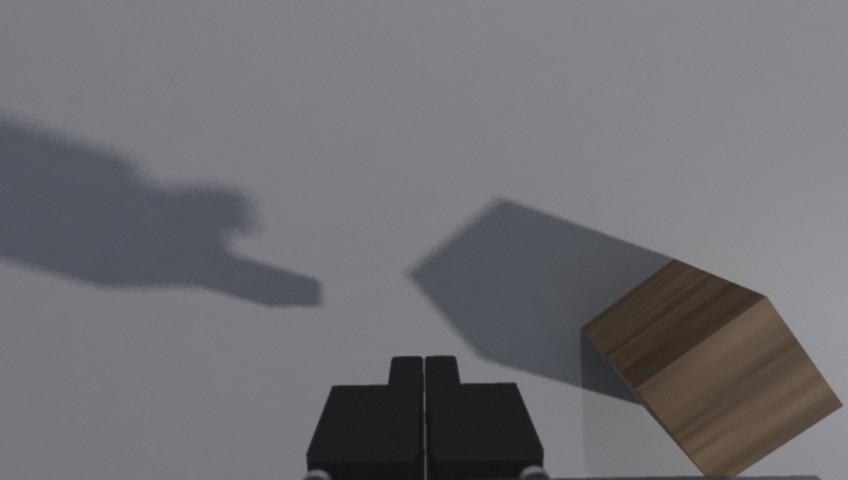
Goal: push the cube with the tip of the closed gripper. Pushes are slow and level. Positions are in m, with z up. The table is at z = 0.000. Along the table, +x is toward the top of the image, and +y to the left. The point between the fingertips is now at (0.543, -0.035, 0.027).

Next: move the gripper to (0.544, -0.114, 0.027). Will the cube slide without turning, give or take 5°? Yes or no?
No
